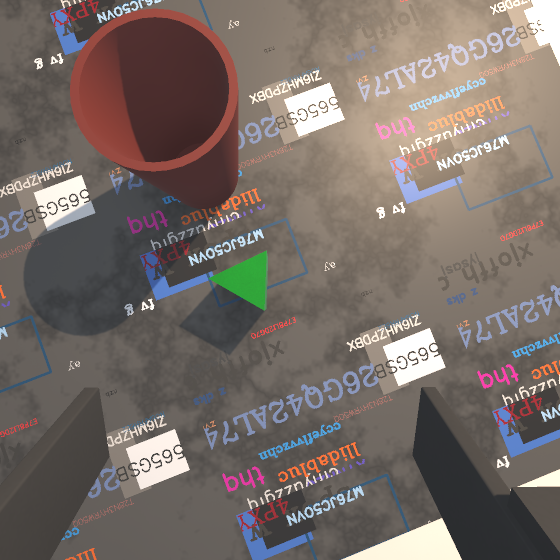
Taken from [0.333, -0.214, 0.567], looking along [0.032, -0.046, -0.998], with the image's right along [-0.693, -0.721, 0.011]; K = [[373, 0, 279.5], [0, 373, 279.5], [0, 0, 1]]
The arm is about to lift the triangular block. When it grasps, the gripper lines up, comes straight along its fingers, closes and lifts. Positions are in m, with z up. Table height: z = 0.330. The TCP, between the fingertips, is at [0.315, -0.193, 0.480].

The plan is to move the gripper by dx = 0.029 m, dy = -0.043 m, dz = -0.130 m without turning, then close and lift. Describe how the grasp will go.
A finger hits the triangular block on the way in.

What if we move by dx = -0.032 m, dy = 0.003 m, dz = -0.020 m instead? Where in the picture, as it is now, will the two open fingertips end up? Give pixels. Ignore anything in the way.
[207, 489] and [459, 487]

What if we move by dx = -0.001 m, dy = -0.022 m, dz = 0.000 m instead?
[181, 357] and [486, 356]

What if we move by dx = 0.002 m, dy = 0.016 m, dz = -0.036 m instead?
[114, 416] and [333, 415]

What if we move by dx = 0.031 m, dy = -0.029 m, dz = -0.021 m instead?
[139, 250] and [382, 251]
